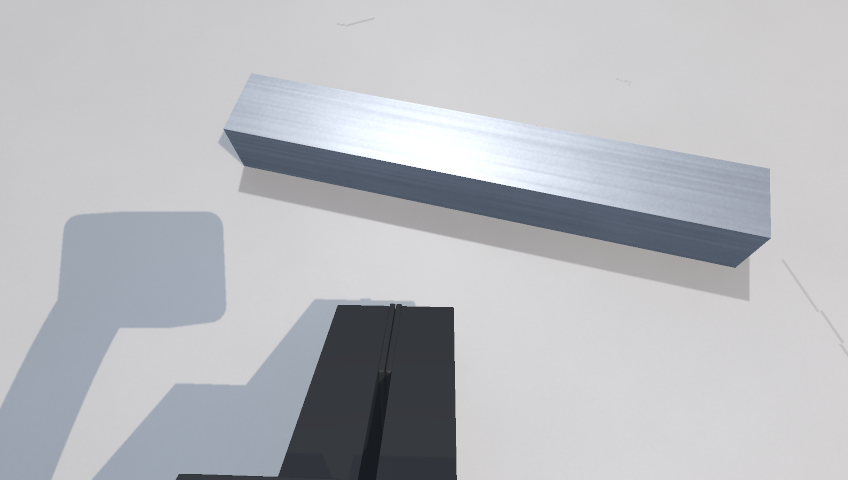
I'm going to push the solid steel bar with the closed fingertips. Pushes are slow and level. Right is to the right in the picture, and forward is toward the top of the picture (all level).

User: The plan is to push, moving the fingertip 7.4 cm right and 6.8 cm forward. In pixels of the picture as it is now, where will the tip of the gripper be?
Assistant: (674, 101)

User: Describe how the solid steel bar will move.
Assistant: It slides, and turns counterclockwise by about 30° (seen from above).

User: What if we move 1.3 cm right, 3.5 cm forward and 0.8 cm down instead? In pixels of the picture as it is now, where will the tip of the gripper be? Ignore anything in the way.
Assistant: (453, 223)

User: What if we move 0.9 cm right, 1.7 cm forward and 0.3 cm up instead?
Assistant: (438, 268)

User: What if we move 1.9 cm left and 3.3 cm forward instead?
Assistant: (325, 216)
